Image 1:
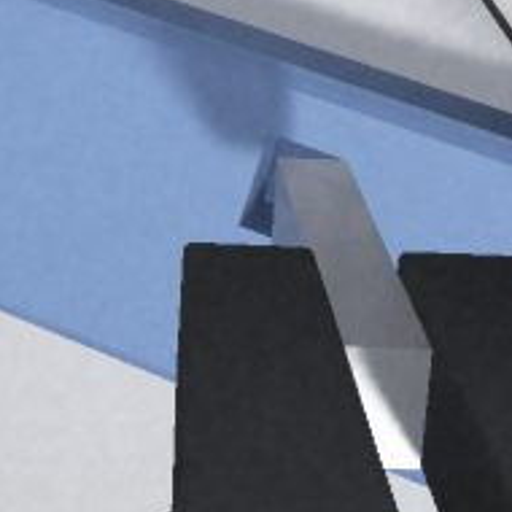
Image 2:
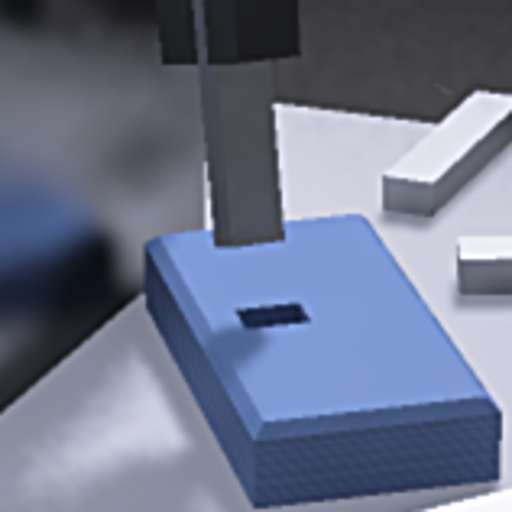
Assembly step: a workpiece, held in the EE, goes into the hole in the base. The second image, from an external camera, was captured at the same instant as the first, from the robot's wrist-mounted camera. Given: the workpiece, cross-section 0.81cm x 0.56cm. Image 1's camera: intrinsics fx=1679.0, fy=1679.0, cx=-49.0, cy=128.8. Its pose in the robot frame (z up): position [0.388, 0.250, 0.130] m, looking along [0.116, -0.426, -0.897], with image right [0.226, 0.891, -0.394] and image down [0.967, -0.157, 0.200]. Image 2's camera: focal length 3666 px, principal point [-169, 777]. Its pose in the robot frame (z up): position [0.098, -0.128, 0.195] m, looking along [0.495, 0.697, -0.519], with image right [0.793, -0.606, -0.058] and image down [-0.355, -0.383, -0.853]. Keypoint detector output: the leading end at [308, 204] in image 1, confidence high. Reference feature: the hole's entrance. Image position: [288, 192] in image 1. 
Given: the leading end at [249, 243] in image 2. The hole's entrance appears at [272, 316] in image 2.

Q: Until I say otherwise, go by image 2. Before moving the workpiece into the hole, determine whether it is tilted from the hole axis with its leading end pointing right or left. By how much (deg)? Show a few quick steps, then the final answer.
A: Leading end at [249, 243]
20 mm back along its center line: [237, 96]
If it were straight, that would be at [249, 105]
The difference has a component of 12.8 px left
At about 7.46 px/mm, that's 12.8 / 7.46 = 1.7 mm
Its tail end leans asin(1.7 / 20) = 5° that way, so its leading end points right
So: 5 degrees right
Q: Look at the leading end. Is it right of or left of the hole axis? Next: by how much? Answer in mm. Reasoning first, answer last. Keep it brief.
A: Leading end at [249, 243], hole at [272, 316]
Gap along the axis ≈ 9.7 mm
Pushed straight in, it lands at [249, 309]
Its miss has a component of 23.6 px left
Scale that way ≈ 7.29 px/mm
Offset = 23.6 / 7.29 = 3.2 mm
So: 3.2 mm left
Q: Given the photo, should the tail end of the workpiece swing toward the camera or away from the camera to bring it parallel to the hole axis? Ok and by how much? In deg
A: 18 degrees toward
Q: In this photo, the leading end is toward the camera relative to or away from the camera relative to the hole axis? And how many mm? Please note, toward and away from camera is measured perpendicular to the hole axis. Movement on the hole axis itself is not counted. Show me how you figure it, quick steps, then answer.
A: Image 2: leading end at [249, 243], hole at [272, 316]
Image 1: leading end at [308, 204], hole at [288, 192]
Let g be the gap along the axis, d the offset away from image 2's camera, and s the offset to the right in image 2
s ≈ -3.2 mm
In image 2 it looks 9.8 mm out along the axis: 0.91 g + 0.41 d = 9.8
In image 1 it looks 1.9 mm across the axis (right is positive): 0.99 d + 0.15 s = 1.9
Solving: g = 9.7 mm, d = 2.4 mm
So: 2.4 mm away
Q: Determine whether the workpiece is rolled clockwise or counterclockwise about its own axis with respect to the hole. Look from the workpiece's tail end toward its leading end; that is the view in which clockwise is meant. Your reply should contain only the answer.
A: Counterclockwise
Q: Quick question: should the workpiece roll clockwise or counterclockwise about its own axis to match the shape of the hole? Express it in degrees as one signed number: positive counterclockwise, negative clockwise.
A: -13
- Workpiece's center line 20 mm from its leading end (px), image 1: [340, 296]
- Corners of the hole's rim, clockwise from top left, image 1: [268, 132], [341, 158], [309, 252], [238, 225]
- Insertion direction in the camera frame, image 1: [0.39, -0.20, 0.90]
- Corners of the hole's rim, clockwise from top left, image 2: [234, 309], [299, 302], [311, 322], [245, 329]
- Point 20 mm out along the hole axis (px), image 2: [273, 179]
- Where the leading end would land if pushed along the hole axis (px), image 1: [330, 178]
